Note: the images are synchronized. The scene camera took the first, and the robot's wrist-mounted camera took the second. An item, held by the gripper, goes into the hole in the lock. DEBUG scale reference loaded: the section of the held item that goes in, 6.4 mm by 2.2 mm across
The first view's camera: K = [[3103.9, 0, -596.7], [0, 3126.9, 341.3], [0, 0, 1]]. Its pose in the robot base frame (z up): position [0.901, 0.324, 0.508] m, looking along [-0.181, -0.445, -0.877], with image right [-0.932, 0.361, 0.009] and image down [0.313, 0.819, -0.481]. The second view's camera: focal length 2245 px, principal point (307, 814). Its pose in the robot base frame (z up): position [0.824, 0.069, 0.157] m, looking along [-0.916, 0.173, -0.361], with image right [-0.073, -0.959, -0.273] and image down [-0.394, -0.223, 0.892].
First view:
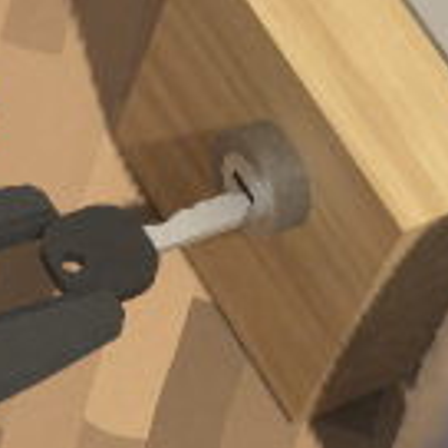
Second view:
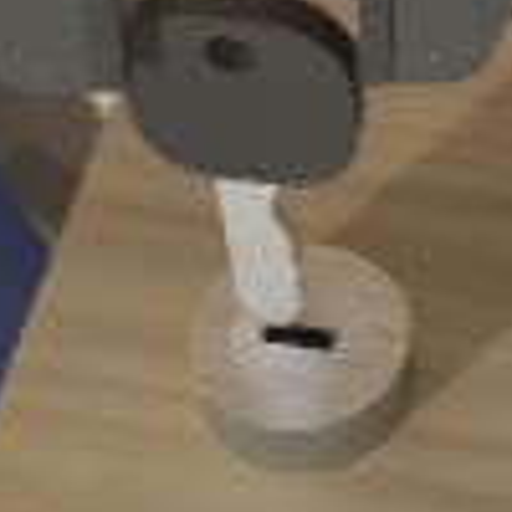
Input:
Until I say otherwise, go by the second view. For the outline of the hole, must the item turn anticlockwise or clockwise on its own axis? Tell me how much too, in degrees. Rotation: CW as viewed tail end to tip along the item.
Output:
4 degrees clockwise
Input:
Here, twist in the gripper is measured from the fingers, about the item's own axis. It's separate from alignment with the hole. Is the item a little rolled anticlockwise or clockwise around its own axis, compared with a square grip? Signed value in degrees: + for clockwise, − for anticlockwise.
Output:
13
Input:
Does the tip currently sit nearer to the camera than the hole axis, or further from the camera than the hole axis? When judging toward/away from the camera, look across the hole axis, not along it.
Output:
Further
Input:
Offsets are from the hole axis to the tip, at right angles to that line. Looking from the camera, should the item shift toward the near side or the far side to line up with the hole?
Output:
Near side
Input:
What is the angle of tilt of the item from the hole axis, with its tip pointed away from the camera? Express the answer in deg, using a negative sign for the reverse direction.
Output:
1
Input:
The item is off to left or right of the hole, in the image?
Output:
Left
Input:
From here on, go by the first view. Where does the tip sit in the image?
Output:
(246, 202)
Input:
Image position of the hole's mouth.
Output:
(243, 186)
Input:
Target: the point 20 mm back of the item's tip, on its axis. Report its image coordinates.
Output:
(145, 239)
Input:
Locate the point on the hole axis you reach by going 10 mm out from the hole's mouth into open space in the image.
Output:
(193, 206)
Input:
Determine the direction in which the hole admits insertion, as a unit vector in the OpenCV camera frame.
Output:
[0.92, -0.34, 0.20]
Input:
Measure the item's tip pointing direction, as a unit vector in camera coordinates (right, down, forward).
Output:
[0.93, -0.33, 0.19]
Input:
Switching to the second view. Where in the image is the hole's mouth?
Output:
(298, 335)
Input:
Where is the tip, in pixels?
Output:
(280, 315)
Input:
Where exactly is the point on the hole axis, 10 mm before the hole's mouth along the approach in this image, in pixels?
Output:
(285, 265)
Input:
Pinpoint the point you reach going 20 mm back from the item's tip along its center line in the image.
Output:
(256, 166)
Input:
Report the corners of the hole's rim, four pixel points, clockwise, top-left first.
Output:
(266, 318), (338, 331), (331, 353), (259, 340)
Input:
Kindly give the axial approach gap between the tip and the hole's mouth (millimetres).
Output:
0.2
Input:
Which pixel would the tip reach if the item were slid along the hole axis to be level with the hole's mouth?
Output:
(280, 316)
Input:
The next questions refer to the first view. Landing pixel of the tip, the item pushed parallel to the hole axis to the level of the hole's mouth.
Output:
(247, 202)
